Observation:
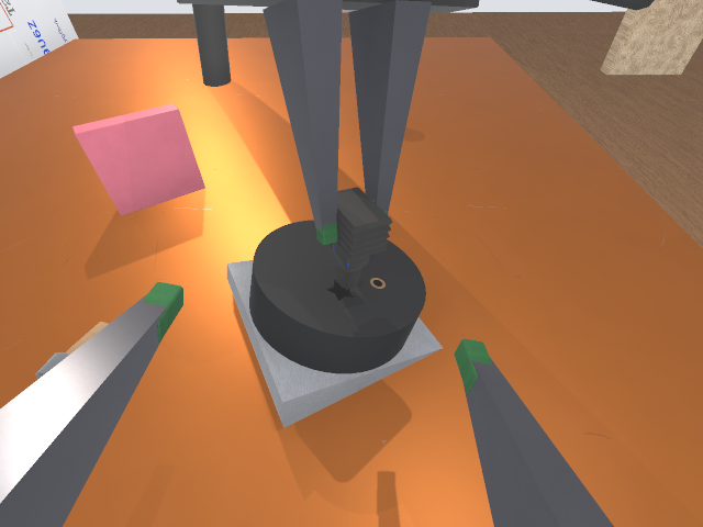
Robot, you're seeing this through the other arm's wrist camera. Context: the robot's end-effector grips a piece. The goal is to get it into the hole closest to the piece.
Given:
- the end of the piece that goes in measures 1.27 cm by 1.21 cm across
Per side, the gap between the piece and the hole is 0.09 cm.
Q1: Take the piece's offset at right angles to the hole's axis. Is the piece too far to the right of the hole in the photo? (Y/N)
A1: Y
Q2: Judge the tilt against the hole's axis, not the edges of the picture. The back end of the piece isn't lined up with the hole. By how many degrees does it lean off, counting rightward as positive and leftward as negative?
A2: -8°
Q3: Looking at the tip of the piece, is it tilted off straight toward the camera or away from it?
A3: Away
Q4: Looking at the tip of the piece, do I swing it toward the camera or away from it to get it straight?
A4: Toward
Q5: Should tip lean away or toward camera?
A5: toward
